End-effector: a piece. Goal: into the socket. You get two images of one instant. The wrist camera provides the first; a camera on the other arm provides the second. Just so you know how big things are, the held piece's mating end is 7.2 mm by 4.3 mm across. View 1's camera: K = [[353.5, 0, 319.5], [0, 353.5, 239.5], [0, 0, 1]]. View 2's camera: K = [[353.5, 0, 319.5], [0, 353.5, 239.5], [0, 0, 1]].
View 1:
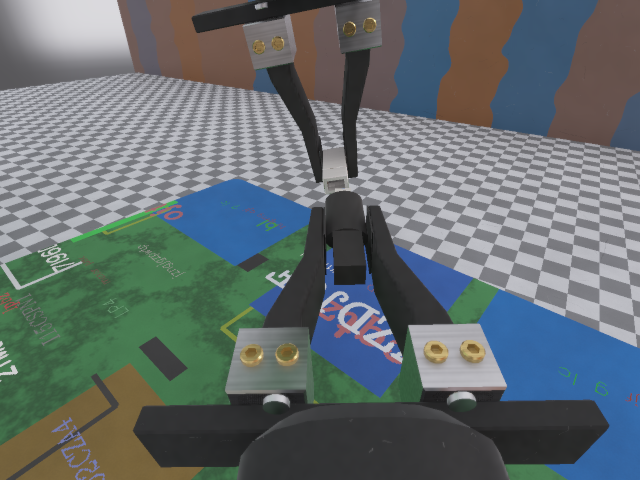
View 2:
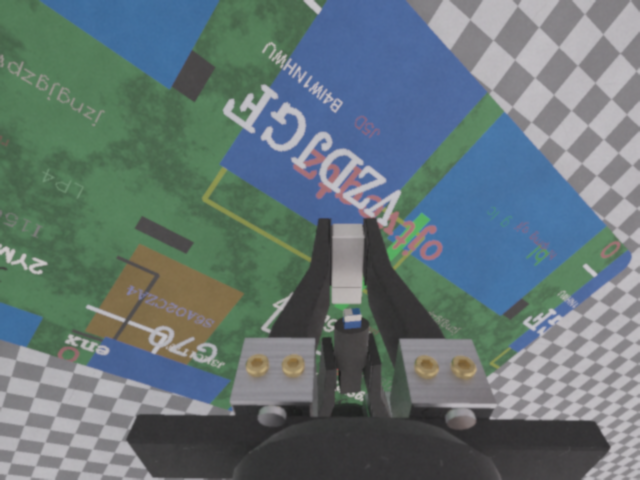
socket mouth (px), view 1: (336, 185)
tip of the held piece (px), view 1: (342, 192)
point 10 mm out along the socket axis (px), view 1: (336, 195)
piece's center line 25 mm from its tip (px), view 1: (345, 223)
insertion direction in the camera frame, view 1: [0.01, -0.61, 0.79]
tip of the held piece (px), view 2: (352, 311)
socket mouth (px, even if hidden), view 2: (346, 296)
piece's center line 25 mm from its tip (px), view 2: (350, 348)
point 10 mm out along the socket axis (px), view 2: (345, 312)
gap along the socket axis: 8.7 mm
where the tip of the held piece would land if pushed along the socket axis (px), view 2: (352, 297)
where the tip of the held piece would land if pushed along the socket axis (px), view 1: (342, 183)

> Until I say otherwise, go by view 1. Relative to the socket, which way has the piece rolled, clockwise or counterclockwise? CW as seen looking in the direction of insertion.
clockwise

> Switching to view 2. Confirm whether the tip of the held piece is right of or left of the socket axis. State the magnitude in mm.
3.0 mm right

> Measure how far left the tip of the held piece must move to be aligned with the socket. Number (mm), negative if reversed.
3.0
